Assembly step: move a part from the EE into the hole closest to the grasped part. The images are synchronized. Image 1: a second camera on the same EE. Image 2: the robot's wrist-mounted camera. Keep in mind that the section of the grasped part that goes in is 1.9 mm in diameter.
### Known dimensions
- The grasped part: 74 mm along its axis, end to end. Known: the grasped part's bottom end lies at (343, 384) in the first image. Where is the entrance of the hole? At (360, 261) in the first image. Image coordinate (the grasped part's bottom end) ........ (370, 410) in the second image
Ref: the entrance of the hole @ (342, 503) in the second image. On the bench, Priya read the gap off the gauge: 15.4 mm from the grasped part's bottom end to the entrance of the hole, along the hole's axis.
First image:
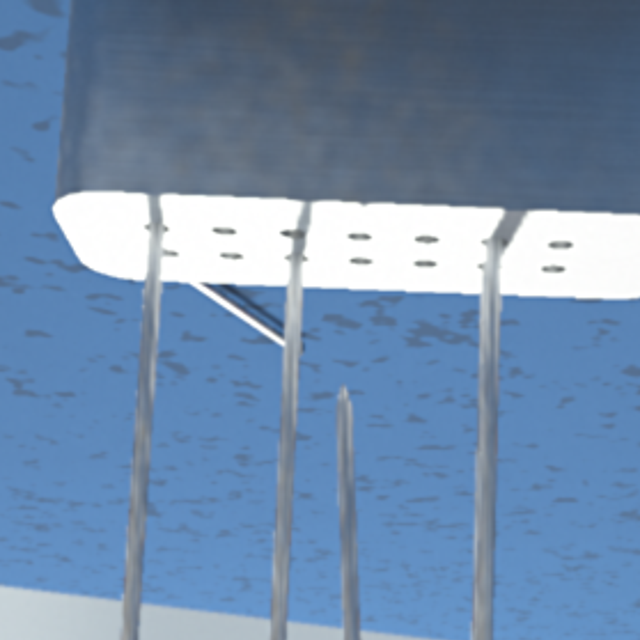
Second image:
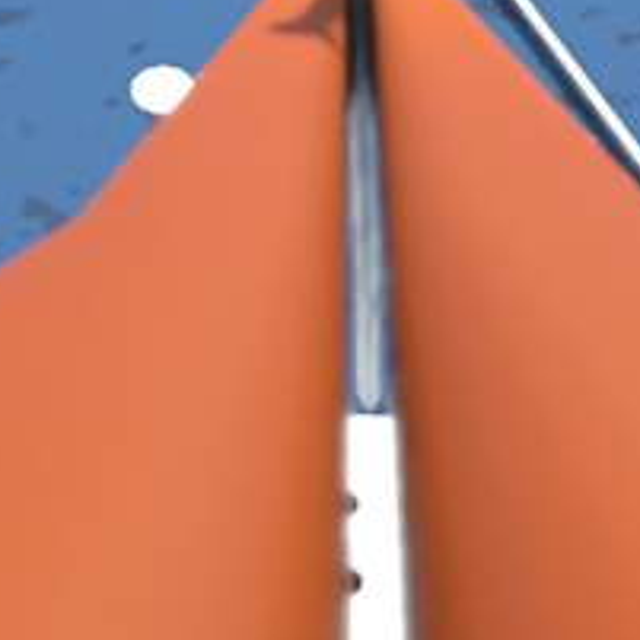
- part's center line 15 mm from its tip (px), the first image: (347, 513)
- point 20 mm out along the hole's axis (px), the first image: (354, 428)
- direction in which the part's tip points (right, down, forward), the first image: [-0.05, -0.97, 0.22]
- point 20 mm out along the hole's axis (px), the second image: (355, 353)
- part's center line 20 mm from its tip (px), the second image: (365, 252)
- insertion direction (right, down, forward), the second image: [-0.04, 0.78, 0.63]
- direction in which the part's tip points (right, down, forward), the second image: [0.04, 0.74, 0.67]
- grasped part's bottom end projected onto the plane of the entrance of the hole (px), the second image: (359, 523)
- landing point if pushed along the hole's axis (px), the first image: (348, 254)

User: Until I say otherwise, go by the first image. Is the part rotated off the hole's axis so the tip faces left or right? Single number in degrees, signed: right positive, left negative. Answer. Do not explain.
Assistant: -4

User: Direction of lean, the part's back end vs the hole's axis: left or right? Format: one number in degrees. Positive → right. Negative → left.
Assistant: 4

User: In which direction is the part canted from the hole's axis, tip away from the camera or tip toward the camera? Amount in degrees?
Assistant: away, 3 deg

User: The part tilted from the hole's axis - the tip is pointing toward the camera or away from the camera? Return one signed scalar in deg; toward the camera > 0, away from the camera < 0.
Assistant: -3

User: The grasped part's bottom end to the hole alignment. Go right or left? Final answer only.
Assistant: right

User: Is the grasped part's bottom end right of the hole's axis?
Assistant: no

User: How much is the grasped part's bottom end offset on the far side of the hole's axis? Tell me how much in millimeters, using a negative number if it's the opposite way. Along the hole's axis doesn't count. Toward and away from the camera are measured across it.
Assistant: -1.9

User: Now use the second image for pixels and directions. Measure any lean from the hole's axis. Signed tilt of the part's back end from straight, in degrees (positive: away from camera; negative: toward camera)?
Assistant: -3°

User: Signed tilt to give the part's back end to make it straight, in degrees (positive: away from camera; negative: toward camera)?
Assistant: +3°
